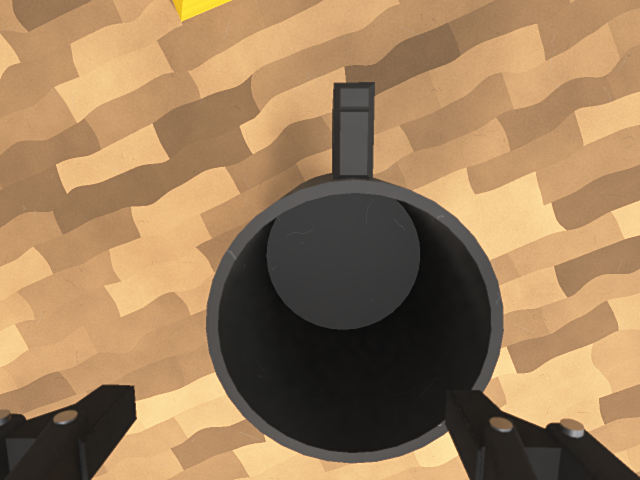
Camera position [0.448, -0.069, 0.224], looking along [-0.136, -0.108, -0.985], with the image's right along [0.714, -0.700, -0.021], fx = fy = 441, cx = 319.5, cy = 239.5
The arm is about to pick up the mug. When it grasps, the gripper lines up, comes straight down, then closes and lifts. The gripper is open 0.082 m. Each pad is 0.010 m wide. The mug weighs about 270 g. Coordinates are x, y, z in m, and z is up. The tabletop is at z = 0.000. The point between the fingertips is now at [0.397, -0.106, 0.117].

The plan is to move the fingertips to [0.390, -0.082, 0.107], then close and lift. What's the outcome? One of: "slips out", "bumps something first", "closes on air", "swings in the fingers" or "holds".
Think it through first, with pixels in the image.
Open fingertips: [71, 343] and [361, 347]
Their height above the table: 0.107 m
Way in: clear.
Between the pads: nothing. They close 0.003 m short of it.
Answer: closes on air
